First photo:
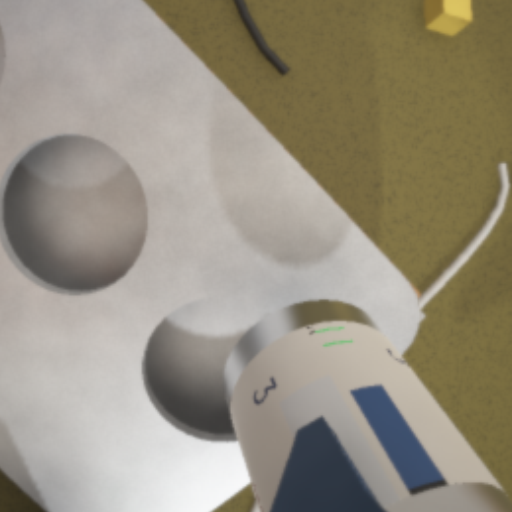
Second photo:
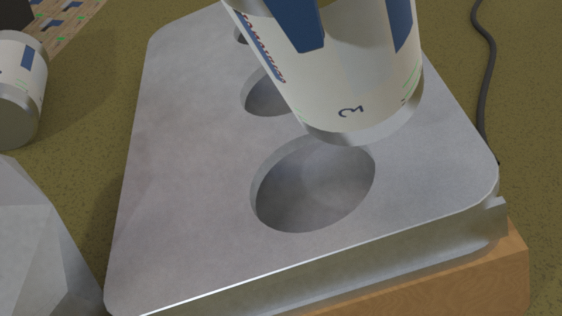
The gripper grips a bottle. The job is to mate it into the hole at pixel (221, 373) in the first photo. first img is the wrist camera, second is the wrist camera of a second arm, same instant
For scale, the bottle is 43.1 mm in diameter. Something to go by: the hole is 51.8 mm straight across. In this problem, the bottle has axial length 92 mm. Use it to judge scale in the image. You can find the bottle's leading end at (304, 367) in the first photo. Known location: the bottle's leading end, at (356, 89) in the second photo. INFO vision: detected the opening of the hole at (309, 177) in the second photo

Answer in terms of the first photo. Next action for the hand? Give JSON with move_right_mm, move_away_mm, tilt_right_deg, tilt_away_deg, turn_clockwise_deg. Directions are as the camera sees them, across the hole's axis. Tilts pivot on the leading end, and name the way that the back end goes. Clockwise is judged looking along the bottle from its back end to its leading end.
{"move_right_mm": -23.7, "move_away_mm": 14.7, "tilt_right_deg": -11, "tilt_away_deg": -17, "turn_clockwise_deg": 0}
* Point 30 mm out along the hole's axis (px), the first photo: (217, 413)
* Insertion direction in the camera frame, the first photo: [0.00, 0.00, 1.00]
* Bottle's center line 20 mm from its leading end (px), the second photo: (343, 54)
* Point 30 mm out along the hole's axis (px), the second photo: (283, 123)
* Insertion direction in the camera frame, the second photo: [0.36, 0.67, 0.65]
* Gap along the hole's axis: 35.6 mm
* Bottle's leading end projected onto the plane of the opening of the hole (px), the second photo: (380, 161)
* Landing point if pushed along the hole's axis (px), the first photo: (293, 326)
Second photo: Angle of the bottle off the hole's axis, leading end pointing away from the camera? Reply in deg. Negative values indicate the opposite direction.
20
